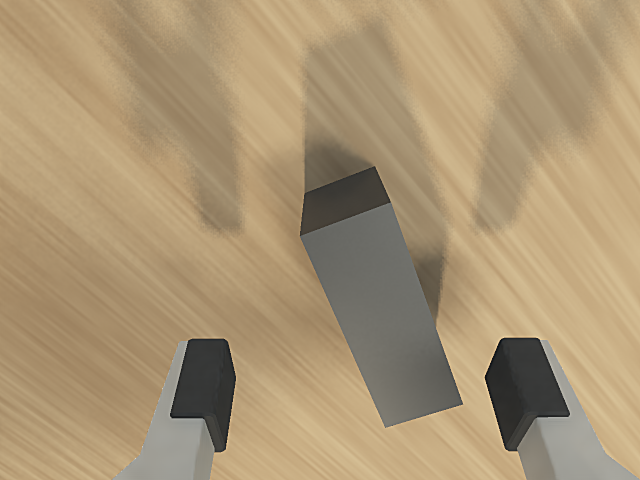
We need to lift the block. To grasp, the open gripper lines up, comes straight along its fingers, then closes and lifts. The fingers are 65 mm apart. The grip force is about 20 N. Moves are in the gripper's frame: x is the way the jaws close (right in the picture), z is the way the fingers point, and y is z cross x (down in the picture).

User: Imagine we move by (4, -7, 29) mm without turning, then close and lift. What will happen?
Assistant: It's held firmly, and lifts cleanly.

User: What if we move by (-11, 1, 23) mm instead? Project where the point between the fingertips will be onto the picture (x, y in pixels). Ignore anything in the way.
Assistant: (319, 292)

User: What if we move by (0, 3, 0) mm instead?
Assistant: (361, 365)
